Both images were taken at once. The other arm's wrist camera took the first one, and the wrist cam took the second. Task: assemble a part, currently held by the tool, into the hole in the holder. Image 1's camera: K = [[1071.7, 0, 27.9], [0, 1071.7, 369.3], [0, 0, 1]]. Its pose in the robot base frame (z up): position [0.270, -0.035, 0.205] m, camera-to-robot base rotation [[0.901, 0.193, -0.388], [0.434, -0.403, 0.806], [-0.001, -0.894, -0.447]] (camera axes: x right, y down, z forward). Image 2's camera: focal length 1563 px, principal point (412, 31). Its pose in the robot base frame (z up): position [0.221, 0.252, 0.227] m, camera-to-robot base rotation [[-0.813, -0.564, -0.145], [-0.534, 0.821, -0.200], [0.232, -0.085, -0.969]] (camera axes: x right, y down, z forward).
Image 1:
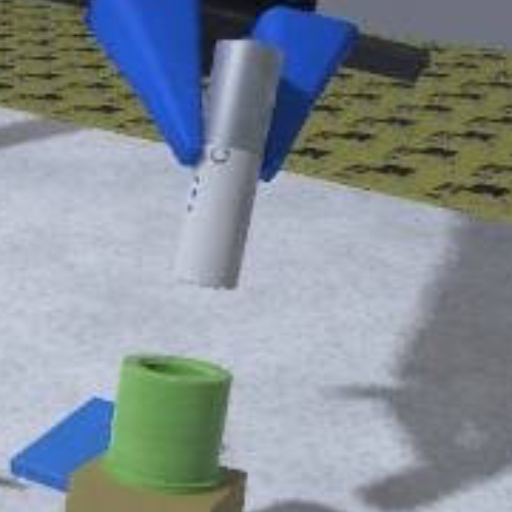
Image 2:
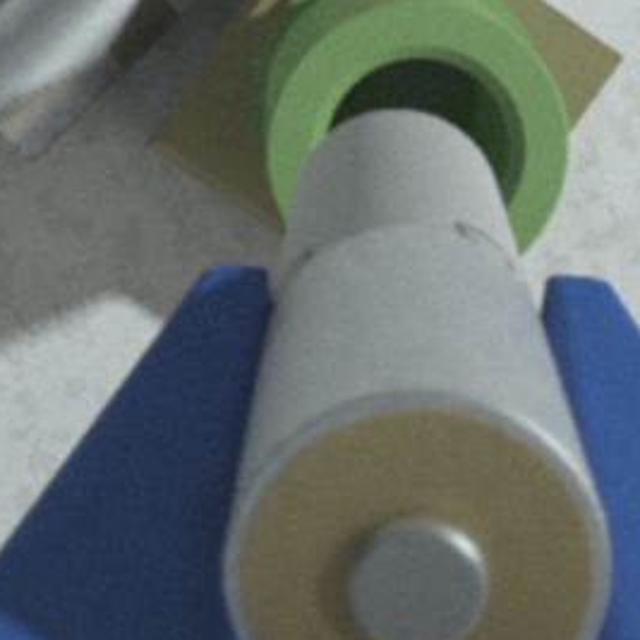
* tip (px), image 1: (203, 283)
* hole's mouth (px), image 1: (176, 367)
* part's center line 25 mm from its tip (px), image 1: (221, 194)
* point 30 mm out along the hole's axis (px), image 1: (192, 262)
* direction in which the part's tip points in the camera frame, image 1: [-0.16, 0.97, 0.19]
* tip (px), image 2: (395, 210)
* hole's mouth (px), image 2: (418, 152)
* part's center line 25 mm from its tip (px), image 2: (401, 302)
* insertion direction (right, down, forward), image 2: [-0.09, -0.13, 0.99]
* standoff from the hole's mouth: 24.5 mm
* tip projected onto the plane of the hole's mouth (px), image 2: (377, 153)
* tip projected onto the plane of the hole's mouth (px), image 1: (191, 368)

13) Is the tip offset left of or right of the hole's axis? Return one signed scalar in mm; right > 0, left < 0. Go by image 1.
+4.0

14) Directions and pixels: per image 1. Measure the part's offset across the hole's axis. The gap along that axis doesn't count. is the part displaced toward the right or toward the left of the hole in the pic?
toward the right

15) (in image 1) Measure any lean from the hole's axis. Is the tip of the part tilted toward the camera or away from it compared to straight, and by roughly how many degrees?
Toward the camera, 2.4°

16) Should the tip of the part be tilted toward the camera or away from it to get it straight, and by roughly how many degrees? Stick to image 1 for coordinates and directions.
Away from the camera, 2.4°

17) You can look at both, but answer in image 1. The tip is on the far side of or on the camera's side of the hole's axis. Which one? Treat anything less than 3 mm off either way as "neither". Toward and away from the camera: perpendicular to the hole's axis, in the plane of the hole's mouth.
neither

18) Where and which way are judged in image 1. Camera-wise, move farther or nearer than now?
Nearer

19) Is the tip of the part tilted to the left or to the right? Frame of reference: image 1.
The tip is tilted to the left.

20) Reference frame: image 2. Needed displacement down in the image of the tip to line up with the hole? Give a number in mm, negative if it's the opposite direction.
0.0
